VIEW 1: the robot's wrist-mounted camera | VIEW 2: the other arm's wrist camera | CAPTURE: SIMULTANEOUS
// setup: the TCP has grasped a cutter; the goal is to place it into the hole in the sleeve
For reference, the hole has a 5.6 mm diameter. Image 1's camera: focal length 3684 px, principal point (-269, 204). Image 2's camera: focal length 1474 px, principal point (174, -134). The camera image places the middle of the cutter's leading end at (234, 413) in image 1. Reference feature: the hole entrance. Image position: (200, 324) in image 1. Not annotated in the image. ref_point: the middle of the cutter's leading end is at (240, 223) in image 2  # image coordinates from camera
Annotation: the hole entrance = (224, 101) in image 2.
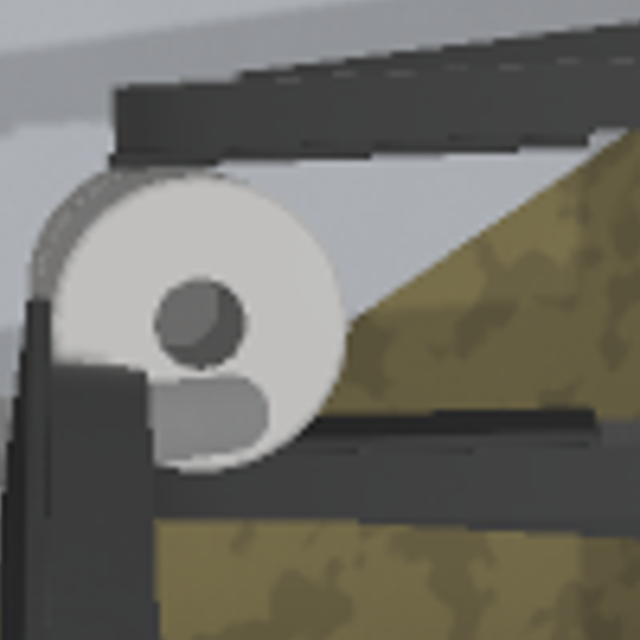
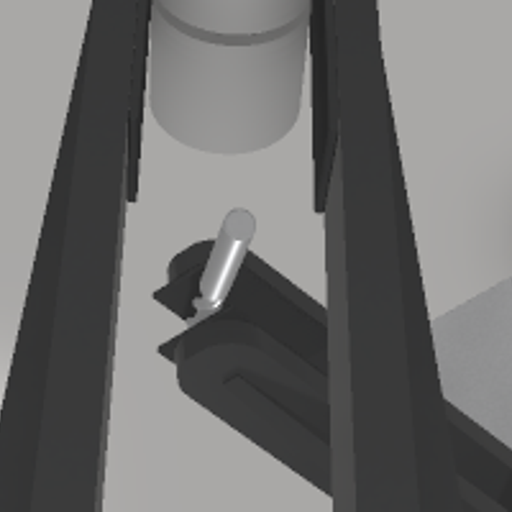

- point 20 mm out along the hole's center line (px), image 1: (236, 354)
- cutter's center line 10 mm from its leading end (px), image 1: (178, 419)
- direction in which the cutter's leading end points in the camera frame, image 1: [0.42, 0.02, 0.91]
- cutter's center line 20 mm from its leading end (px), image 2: (221, 269)
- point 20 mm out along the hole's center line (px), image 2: (216, 216)
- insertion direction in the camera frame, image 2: [0.03, -0.82, -0.57]
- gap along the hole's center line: 21 mm
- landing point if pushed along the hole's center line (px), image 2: (250, 100)
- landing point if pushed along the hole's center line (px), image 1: (196, 375)
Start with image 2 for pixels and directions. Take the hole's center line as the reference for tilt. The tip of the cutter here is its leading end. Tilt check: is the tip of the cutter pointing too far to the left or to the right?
right
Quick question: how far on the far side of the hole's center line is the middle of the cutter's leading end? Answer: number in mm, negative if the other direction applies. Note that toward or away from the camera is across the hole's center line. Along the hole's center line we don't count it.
1
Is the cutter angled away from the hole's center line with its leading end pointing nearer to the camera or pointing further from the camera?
nearer
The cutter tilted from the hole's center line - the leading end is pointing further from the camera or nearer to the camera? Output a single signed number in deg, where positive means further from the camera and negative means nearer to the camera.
-22.7
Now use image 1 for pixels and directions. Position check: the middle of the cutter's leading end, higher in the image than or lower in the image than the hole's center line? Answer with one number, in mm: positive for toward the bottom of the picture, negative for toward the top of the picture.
3
